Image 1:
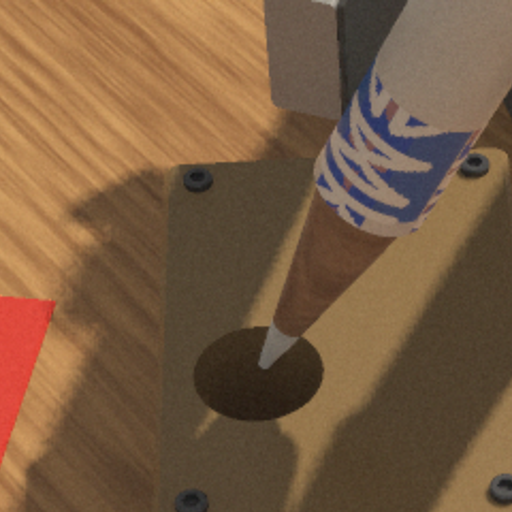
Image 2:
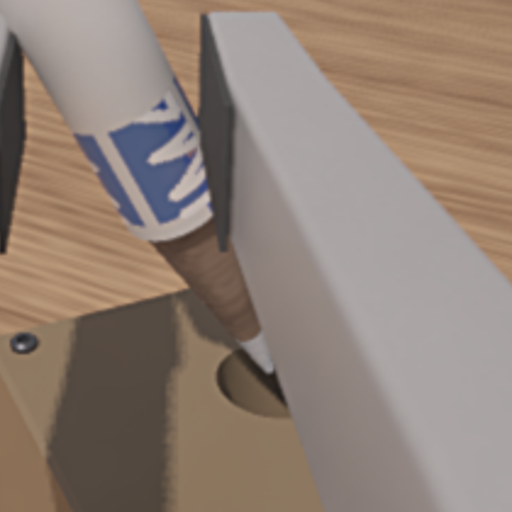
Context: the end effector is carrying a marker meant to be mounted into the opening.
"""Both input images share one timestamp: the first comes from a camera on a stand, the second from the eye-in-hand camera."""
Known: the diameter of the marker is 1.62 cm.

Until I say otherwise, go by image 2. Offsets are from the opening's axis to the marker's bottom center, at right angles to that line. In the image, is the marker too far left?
Yes
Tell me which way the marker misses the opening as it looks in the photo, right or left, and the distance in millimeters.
Left, 1.0 millimeters
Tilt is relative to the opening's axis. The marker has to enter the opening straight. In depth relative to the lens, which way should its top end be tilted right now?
Away from the lens
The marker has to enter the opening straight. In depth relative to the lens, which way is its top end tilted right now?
Toward the lens
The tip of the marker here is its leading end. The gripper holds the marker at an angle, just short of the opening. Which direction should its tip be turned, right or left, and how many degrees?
Left, 23 degrees
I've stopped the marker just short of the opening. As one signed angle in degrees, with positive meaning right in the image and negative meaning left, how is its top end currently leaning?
-23°
